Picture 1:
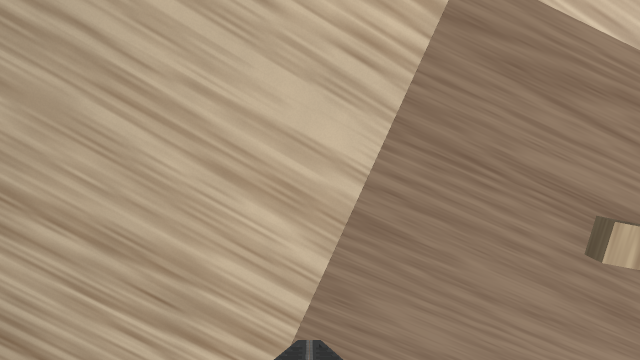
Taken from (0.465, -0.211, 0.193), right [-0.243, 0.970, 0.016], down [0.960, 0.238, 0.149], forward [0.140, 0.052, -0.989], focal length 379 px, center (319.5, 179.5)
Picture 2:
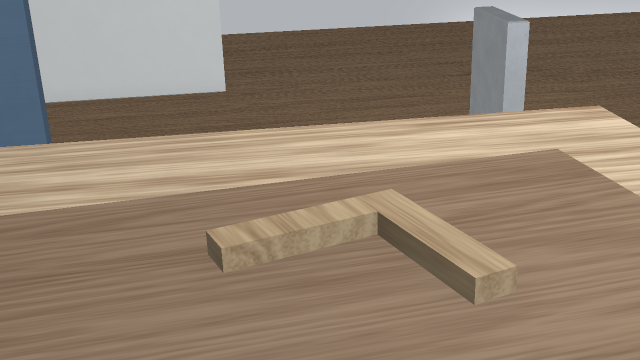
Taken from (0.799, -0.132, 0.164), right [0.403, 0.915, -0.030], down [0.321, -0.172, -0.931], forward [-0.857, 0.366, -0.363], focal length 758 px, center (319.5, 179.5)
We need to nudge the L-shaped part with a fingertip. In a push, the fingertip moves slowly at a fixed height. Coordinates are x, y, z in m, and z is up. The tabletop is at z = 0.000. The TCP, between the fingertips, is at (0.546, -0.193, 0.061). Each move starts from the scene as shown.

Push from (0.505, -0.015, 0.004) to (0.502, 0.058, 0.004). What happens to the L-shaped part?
It slides along with almost no turn.

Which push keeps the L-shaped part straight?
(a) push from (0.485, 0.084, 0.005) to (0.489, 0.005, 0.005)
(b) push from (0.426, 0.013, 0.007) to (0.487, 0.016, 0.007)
(b)

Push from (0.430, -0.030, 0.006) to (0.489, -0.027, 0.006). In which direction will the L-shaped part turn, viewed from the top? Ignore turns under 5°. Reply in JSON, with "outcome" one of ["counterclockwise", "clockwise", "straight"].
{"outcome": "counterclockwise"}
